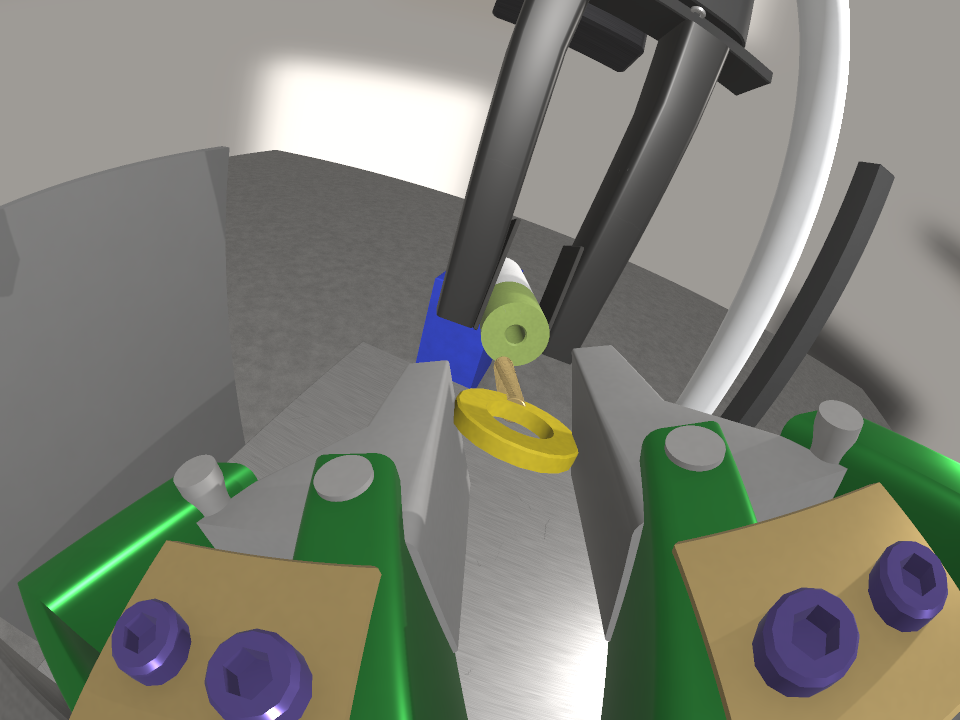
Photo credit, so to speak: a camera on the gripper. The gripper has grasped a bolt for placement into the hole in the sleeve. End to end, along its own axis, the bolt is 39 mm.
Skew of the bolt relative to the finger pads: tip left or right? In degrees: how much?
3° left

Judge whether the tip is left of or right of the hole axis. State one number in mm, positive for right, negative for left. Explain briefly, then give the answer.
Tip at [503, 365], hole at [515, 335]
Gap along the axis ≈ 18.4 mm
Pushed straight in, it lands at [496, 330]
Its miss has a component of 17.0 px left
Scale that way ≈ 4.1 px/mm
Offset = 17.0 / 4.1 = 4.1 mm
Answer: -4.1

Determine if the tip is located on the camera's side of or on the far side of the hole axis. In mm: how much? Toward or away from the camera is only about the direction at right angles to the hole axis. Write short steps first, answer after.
Tip at [503, 365], hole at [515, 335]
Gap along the axis ≈ 18.4 mm
Pushed straight in, it lands at [496, 330]
Its miss has a component of 9.2 px towards the camera
Scale that way ≈ 3.76 px/mm
Offset = 9.2 / 3.76 = 2.4 mm
Answer: 2.4 mm to the camera's side

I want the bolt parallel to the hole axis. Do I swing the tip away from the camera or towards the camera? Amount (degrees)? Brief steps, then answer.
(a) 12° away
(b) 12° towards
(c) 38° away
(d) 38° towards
If it were straight, the bolt would be seen about 28° from end-on
It's seen about 16° from end-on
Its rear end leans 28 - 16 = 12° towards the camera, so its tip points away from the camera
Answer: b
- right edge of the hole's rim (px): [525, 333]
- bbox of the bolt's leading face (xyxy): [493, 356, 512, 374]
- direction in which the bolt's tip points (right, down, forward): [0.00, -0.25, 0.97]
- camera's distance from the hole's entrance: 10.0 cm
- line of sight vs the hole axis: 24°
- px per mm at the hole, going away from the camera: 3.7
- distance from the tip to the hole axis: 4.8 mm
